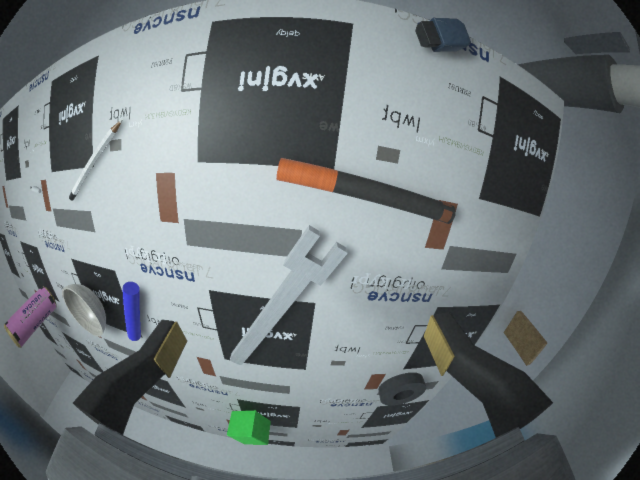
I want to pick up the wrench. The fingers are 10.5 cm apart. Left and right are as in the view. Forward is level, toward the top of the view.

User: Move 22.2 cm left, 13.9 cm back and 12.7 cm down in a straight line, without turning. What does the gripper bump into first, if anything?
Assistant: The plastic rod
